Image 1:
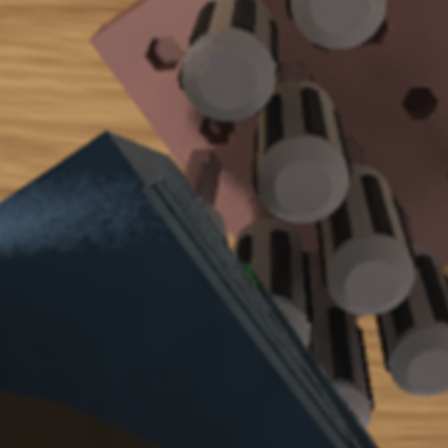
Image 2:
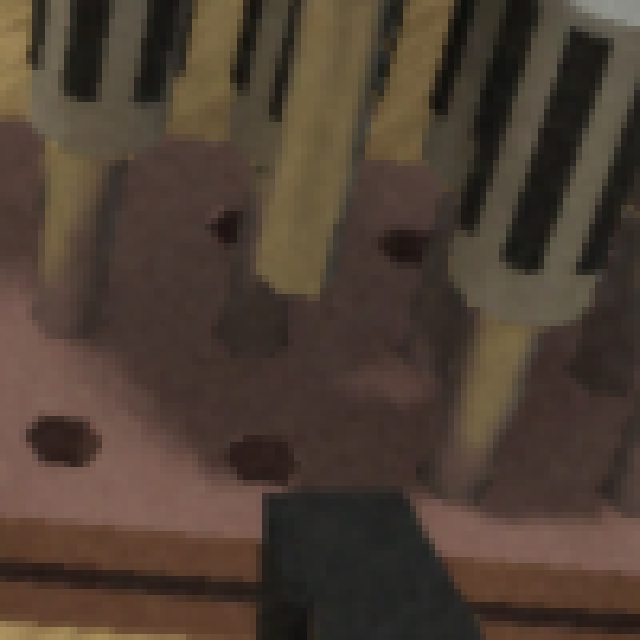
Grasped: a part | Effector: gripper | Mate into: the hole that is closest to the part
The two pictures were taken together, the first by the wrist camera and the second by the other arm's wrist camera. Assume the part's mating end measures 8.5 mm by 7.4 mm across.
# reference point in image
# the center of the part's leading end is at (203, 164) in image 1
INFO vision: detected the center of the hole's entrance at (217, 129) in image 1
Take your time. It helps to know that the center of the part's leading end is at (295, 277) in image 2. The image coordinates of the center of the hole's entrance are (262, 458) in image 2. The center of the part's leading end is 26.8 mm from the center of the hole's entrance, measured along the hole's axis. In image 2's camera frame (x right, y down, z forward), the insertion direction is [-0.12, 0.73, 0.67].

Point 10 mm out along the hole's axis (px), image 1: (215, 142)
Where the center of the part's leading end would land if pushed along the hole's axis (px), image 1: (211, 126)
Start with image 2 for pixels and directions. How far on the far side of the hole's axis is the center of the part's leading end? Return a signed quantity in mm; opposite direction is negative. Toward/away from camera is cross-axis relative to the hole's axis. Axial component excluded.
-1
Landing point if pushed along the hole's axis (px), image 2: (250, 462)
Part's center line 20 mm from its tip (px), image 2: (324, 118)
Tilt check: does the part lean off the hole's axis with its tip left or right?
Right
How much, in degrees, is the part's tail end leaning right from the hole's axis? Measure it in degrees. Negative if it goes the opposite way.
-2
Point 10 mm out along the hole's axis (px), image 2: (278, 392)
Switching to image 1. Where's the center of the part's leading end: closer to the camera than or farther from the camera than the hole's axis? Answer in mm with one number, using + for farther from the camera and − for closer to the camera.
0
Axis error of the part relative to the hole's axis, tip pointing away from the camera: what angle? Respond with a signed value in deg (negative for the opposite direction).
2
